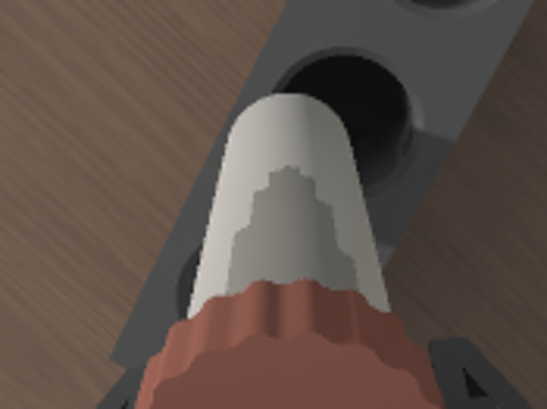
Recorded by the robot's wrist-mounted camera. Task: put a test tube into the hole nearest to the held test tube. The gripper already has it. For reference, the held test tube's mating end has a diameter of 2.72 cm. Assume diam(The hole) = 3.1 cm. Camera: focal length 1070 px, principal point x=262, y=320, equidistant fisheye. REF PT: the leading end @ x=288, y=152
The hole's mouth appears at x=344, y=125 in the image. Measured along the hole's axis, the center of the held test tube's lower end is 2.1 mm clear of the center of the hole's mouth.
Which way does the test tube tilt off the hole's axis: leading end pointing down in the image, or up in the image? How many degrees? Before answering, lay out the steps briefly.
Leading end at x=288, y=152
50 mm back along its center line: x=289, y=220
If it were straight, that would be at x=276, y=208
The difference has a component of 12.1 px down in the image
At about 5.52 px/mm, that's 12.1 / 5.52 = 2.2 mm
Its back end leans asin(2.2 / 50) = 3° that way, so its leading end points up in the image
Answer: up, 3°
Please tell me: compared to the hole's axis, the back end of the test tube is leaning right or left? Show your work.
Leading end at x=288, y=152
50 mm back along its center line: x=289, y=220
If it were straight, that would be at x=276, y=208
The difference has a component of 12.2 px right
At about 5.71 px/mm, that's 12.2 / 5.71 = 2.1 mm
Its back end leans asin(2.1 / 50) = 2° that way, so its leading end points left
Answer: right
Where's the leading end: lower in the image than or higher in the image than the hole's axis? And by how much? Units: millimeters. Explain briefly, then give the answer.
Leading end at x=288, y=152, hole at x=344, y=125
Gap along the axis ≈ 2.1 mm
Pushed straight in, it lands at x=289, y=150
Its miss has a component of 26.8 px down in the image
Scale that way ≈ 4.43 px/mm
Offset = 26.8 / 4.43 = 6.0 mm
Answer: lower, 6.0 mm
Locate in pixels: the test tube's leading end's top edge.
x=288, y=98
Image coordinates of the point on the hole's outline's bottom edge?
x=343, y=193
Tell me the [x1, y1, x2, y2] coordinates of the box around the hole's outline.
[274, 55, 414, 192]
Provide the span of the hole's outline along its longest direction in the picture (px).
140 px
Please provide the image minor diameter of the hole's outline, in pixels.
137 px
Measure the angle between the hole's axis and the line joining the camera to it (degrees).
10°
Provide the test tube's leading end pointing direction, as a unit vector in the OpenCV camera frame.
[0.02, -0.39, 0.92]
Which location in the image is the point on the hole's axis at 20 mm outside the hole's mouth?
x=345, y=141
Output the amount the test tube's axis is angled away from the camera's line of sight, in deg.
14°
